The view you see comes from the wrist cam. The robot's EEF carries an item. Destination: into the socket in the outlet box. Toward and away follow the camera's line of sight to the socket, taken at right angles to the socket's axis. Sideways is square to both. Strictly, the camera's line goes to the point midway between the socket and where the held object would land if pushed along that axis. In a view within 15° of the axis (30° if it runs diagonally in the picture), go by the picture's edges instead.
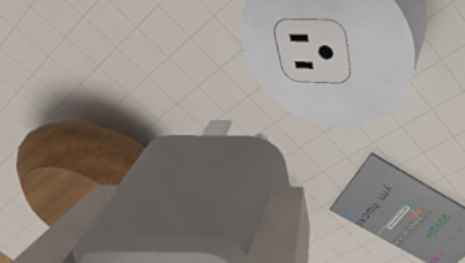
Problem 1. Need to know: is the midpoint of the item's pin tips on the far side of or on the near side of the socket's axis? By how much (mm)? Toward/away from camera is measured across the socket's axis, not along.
2.8 mm to the near side

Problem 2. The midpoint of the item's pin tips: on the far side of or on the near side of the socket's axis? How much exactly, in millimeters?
2.8 mm to the near side

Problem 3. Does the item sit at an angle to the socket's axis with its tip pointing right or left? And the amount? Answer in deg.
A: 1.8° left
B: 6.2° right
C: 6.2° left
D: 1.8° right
C

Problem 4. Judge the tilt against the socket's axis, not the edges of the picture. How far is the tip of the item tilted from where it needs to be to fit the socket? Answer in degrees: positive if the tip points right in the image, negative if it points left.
-6.2°
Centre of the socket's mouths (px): [312, 52]
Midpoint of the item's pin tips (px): [242, 138]
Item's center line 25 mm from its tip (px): [217, 188]
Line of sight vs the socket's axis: 31.1°
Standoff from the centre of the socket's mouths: 73.2 mm
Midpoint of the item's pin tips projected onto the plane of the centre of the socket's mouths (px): [311, 44]
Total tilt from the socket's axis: 7.9°
